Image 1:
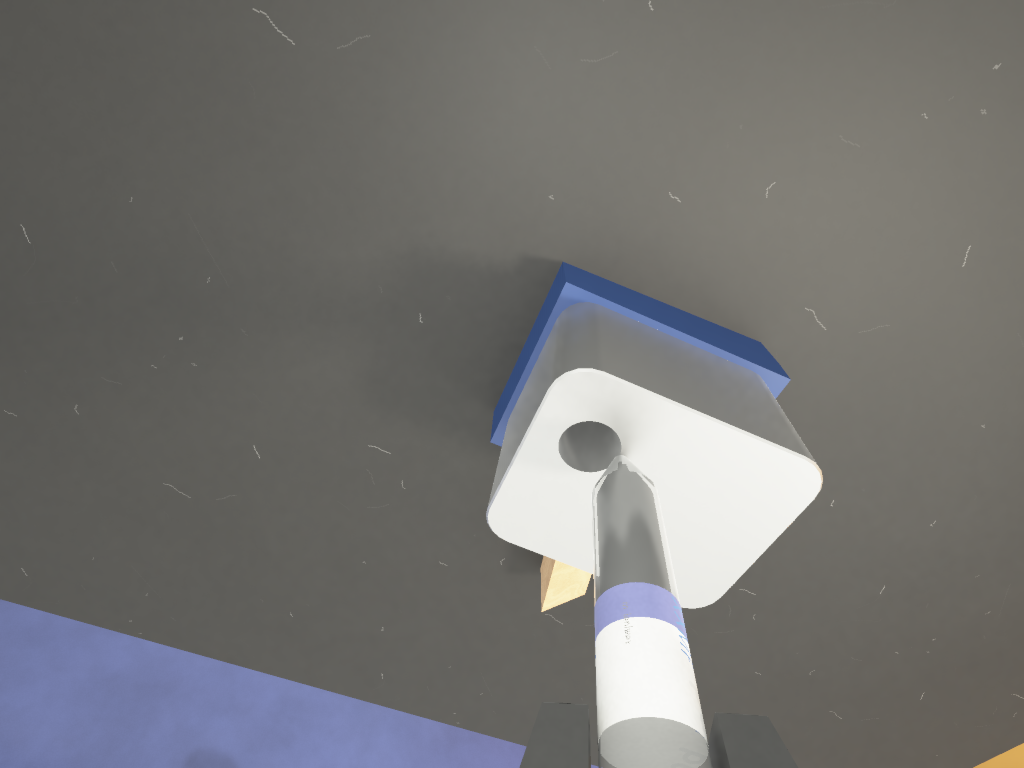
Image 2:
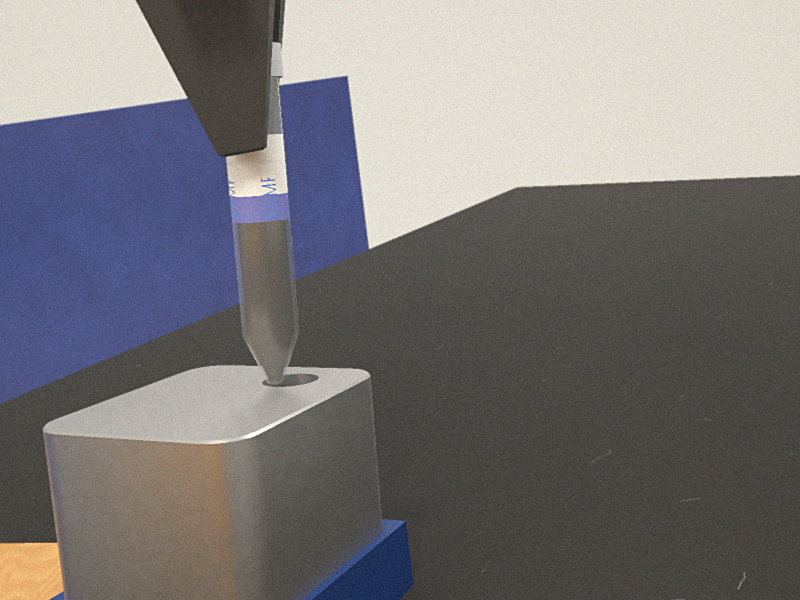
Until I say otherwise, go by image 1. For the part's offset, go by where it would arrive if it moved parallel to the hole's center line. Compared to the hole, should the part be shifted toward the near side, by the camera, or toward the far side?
Toward the near side, 3.9 mm.
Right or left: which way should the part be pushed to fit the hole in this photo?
It should be pushed to the left.
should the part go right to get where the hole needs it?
no
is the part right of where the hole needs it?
yes
